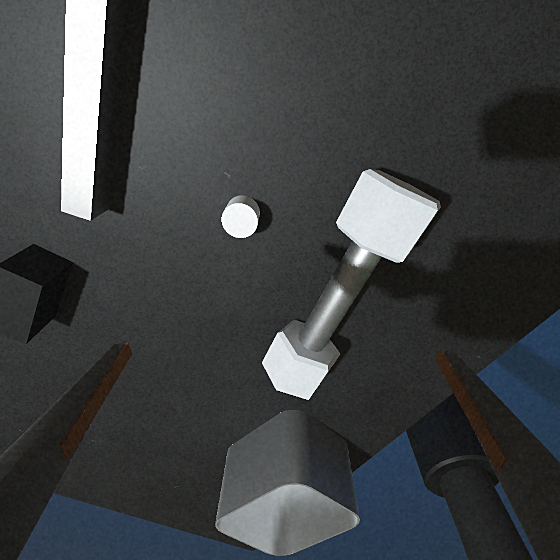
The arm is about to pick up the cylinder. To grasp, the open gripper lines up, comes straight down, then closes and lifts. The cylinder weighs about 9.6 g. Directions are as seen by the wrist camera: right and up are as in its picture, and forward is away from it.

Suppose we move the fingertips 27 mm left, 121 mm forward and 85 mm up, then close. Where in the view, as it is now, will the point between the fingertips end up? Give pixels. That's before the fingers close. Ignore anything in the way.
(243, 192)

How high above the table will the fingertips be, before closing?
14 mm

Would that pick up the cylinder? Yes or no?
No

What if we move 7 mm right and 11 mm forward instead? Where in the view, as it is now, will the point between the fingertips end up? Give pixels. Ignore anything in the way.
(303, 345)

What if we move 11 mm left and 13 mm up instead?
(248, 312)

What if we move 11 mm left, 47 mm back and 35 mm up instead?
(227, 217)

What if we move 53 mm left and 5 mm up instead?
(123, 336)

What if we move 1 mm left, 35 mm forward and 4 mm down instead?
(280, 343)

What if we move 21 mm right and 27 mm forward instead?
(334, 337)

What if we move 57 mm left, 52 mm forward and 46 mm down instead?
(166, 421)

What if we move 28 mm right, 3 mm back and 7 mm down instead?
(371, 374)
